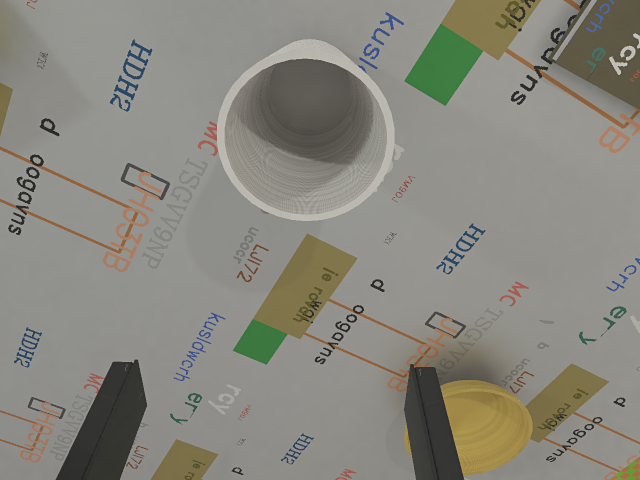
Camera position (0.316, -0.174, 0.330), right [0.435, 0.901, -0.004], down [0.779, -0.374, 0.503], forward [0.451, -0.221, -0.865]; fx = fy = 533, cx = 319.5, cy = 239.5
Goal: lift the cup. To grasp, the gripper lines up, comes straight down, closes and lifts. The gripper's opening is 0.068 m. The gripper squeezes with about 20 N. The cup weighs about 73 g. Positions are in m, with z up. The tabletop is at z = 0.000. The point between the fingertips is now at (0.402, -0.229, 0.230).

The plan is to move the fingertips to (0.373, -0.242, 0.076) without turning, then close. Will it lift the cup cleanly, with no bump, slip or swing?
Yes

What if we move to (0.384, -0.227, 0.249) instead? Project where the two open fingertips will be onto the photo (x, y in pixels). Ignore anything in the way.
(76, 386) and (398, 391)

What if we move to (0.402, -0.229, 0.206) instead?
(166, 323) and (395, 327)

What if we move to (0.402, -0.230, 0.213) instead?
(158, 339) and (396, 343)

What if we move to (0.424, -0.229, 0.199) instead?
(210, 356) and (417, 360)

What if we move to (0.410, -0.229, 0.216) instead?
(173, 363) and (409, 367)

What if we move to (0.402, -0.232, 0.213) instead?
(152, 341) and (389, 345)

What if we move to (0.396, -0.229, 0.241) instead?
(114, 401) and (404, 405)
